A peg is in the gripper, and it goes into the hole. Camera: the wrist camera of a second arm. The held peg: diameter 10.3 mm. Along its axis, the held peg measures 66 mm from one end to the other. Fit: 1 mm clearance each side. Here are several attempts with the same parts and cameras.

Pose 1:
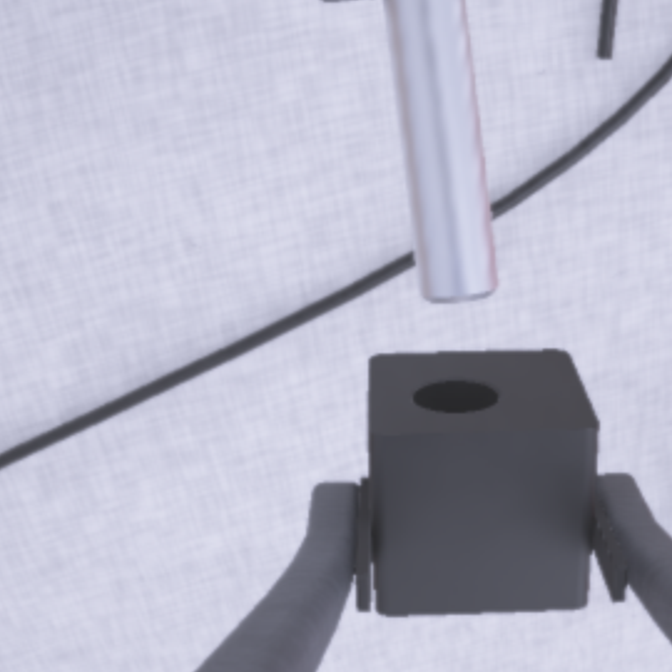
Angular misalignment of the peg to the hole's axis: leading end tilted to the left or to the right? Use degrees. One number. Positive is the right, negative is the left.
6.1

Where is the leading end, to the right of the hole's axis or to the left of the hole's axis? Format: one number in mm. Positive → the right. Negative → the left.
1

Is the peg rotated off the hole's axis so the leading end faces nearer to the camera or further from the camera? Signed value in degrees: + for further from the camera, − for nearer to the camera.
-9.4

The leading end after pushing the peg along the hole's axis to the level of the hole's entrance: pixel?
(460, 425)

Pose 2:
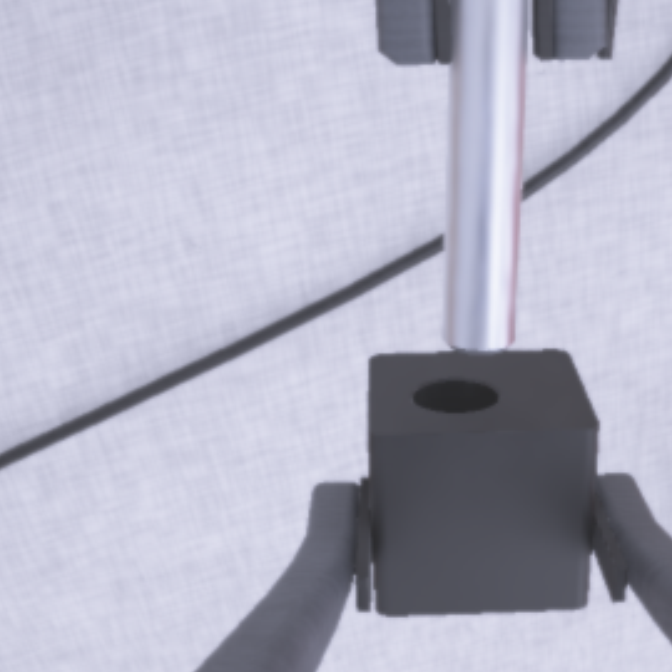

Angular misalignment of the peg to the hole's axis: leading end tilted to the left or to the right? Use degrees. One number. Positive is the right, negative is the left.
-2.1

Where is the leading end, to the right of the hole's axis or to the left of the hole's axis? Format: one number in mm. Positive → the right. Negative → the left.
3

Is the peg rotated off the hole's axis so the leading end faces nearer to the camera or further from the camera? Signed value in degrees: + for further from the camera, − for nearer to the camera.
-1.5

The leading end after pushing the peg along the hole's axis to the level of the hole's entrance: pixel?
(477, 393)

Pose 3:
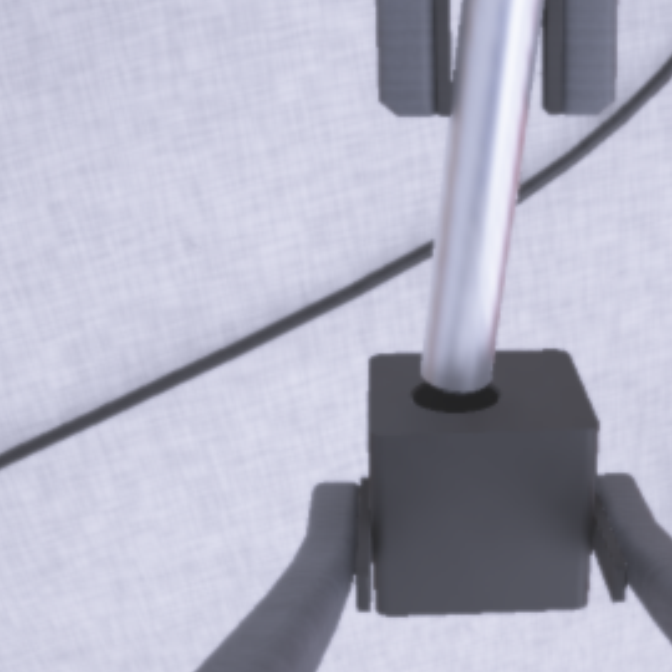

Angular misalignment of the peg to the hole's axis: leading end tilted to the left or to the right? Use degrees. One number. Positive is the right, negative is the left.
-6.8

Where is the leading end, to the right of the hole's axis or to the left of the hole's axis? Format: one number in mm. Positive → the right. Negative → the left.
0

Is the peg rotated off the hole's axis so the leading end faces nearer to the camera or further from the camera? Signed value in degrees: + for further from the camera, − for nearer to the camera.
6.6

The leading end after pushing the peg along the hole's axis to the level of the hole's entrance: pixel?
(454, 387)

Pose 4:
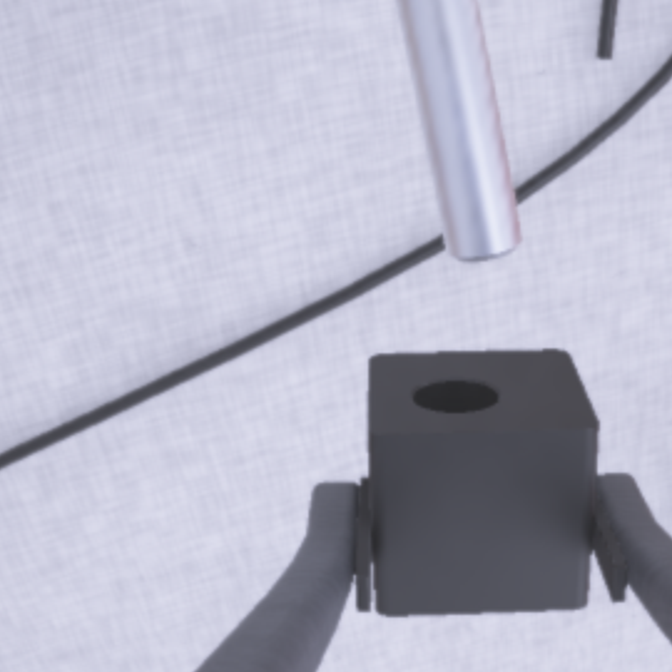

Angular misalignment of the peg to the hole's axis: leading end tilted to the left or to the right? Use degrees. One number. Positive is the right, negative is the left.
10.2

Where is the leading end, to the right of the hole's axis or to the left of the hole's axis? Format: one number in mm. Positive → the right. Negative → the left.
4

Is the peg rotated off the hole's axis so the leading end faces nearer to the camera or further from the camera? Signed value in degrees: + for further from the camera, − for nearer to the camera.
-0.7

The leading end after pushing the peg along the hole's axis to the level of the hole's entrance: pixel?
(485, 402)

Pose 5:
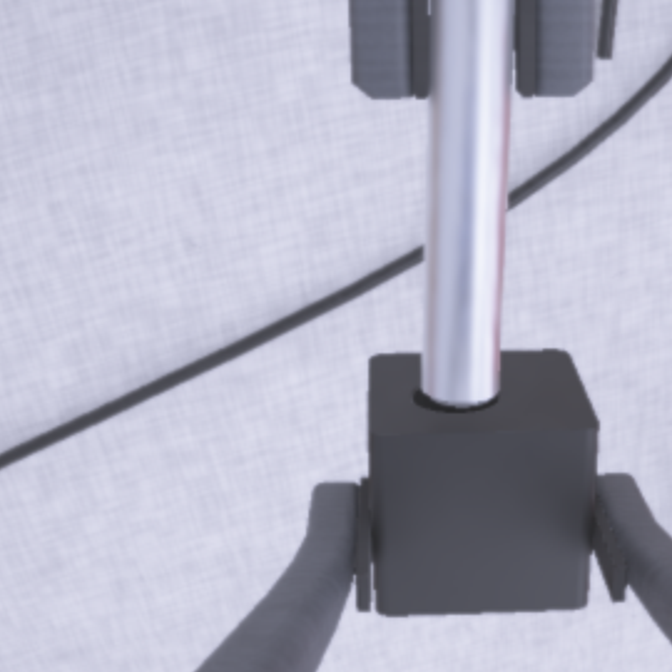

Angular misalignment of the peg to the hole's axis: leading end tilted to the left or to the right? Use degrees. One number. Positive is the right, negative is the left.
-2.1

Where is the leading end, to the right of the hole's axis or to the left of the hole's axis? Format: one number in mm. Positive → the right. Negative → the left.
1

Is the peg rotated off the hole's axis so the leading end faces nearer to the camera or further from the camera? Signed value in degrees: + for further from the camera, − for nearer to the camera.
-0.2

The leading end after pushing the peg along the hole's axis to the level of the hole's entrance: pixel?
(459, 423)

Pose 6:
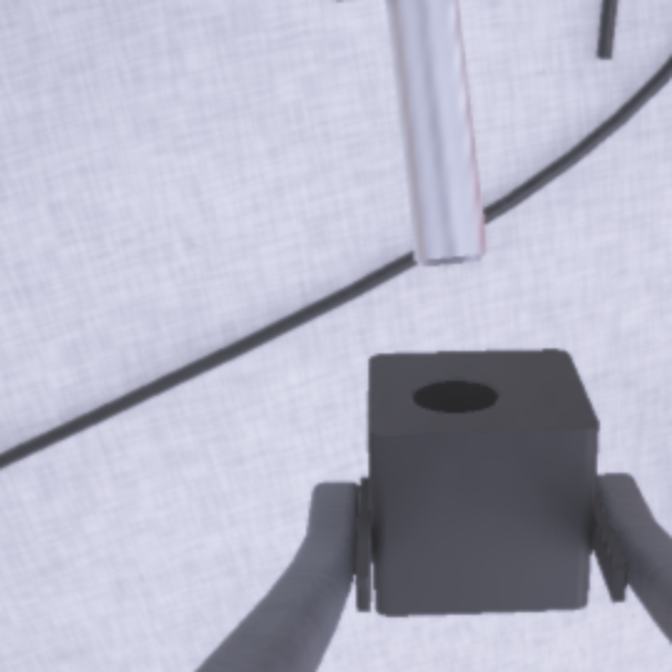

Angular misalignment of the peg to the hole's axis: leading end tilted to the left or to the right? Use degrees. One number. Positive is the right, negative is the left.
5.7

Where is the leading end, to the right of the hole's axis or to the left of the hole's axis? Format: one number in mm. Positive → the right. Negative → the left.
0

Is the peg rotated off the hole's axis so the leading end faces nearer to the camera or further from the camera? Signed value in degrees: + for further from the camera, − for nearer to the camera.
-14.8

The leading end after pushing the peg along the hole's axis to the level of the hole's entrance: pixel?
(453, 382)

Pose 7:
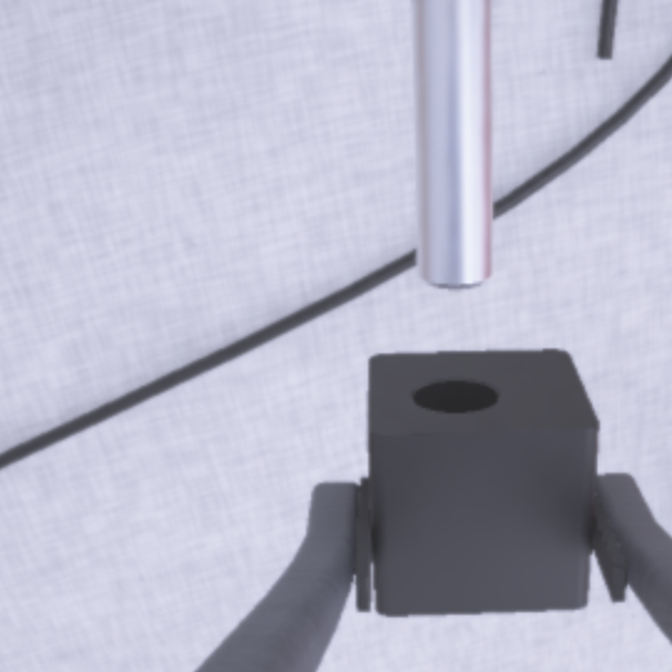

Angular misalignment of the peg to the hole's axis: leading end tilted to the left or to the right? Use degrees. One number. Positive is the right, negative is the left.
0.0

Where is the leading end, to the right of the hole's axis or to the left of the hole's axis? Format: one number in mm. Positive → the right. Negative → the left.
0

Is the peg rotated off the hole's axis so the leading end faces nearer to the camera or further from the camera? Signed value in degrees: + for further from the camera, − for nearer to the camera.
0.0

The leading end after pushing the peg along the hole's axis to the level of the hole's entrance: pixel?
(455, 394)

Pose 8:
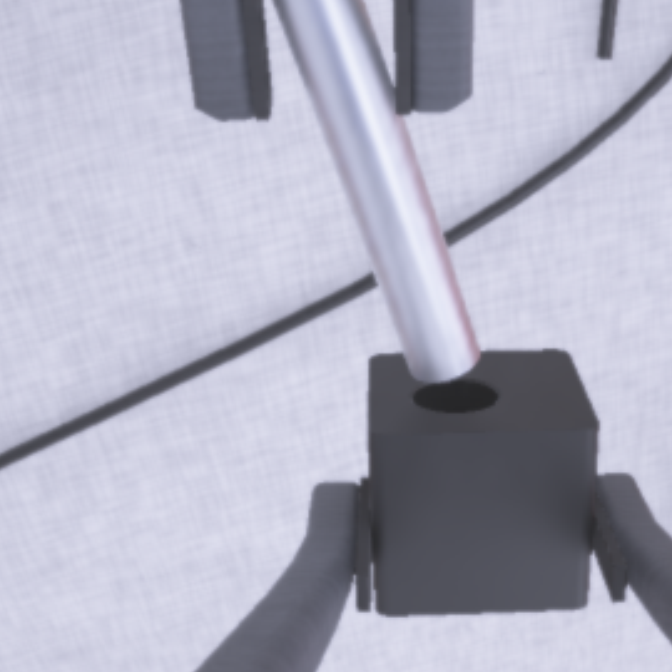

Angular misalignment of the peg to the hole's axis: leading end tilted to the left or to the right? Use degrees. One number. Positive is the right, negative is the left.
15.5

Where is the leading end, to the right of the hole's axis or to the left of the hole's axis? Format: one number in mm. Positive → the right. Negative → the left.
-1

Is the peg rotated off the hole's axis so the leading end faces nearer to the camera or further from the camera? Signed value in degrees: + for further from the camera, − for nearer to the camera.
11.9

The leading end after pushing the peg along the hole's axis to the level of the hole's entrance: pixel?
(447, 399)
